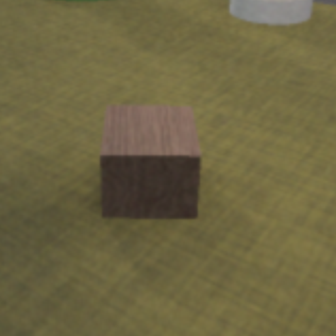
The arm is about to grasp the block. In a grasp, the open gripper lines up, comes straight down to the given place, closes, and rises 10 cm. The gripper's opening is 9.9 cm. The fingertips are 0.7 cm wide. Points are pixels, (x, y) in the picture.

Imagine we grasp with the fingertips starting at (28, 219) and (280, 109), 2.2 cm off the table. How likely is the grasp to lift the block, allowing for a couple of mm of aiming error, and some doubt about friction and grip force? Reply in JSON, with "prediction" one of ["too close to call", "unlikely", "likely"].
{"prediction": "unlikely"}
